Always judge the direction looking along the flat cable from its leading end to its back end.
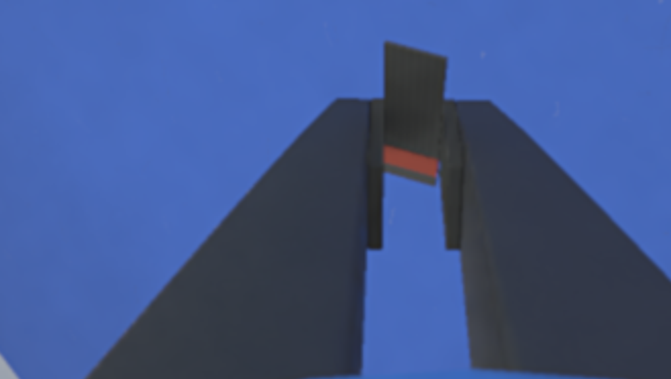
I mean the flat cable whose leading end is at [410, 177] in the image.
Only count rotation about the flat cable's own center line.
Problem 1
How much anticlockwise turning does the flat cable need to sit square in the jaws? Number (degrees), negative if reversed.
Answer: -17

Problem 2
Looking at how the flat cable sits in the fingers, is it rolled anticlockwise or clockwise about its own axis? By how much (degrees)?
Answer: anticlockwise, 17°
